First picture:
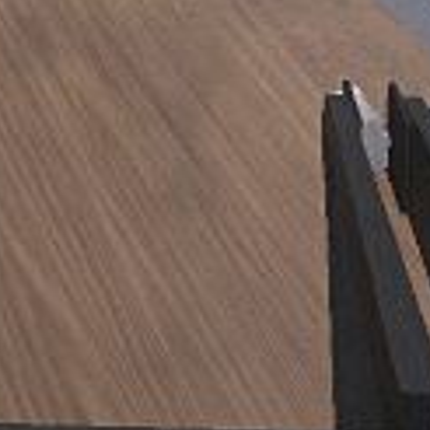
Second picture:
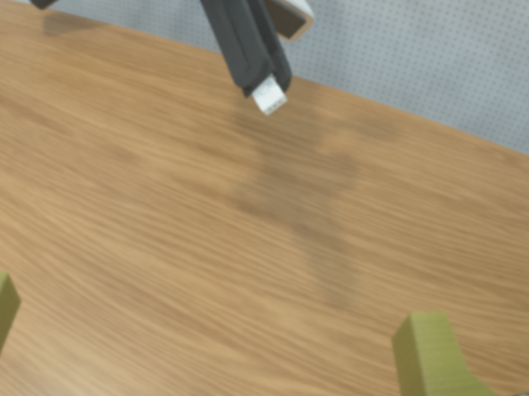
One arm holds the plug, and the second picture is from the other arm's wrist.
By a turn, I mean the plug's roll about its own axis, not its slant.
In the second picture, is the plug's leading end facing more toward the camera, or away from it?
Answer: toward

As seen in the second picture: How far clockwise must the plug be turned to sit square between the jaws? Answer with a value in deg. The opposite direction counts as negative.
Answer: -17.2

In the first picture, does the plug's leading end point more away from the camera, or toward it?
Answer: away

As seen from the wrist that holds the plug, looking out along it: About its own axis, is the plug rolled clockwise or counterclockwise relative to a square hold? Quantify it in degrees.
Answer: counterclockwise, 17.2°
